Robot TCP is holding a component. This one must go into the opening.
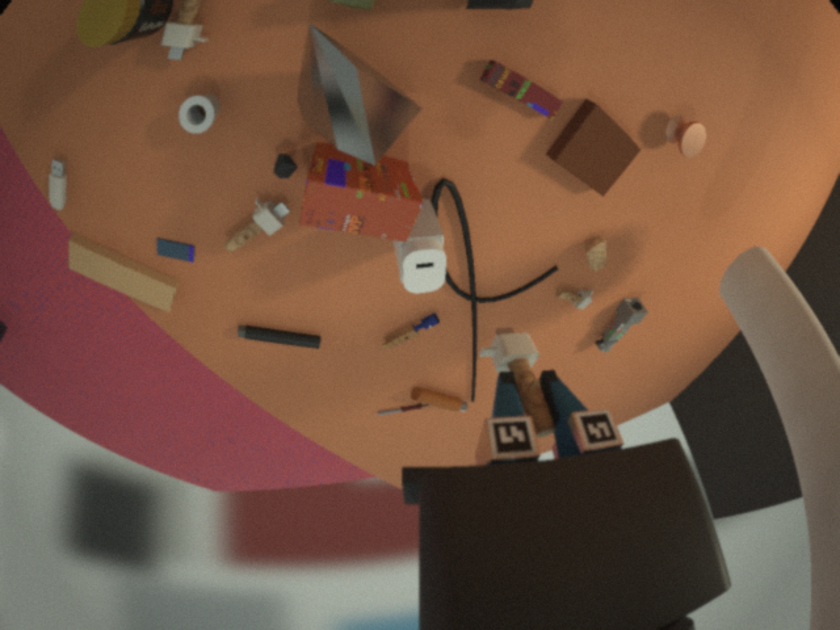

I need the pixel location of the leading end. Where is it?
[503, 329]
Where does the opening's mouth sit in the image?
[424, 265]
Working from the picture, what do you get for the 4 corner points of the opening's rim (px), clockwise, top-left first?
[416, 264], [433, 262], [433, 266], [416, 268]
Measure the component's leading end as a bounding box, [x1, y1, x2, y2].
[495, 327, 511, 330]
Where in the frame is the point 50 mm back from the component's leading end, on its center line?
[540, 419]
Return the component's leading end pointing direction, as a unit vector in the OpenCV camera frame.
[-0.17, -0.74, 0.65]
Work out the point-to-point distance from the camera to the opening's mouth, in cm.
19.0 cm
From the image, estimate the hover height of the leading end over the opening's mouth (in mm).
54.0 mm
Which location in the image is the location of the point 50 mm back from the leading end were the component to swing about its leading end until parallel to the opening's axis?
[538, 422]
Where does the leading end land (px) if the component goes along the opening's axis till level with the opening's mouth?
[473, 257]
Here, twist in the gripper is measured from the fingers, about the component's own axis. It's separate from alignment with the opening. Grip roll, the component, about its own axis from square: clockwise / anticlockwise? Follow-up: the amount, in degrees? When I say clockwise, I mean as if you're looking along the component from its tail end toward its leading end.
Hard to tell from this view: probably between 29 degrees clockwise and 0 degrees. I'd look again from closer, or from another side.
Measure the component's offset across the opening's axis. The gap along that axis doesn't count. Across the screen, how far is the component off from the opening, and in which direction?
28.5 mm to the right
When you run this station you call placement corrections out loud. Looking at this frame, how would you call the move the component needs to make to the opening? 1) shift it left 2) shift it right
1
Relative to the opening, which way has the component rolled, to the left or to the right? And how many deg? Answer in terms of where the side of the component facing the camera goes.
Unclear from this view: probably between 6 degrees left and 23 degrees right. A closer look or another angle would help.
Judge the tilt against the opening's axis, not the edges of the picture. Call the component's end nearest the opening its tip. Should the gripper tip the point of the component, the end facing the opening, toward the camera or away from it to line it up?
Toward the camera
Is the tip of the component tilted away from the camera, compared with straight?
Yes
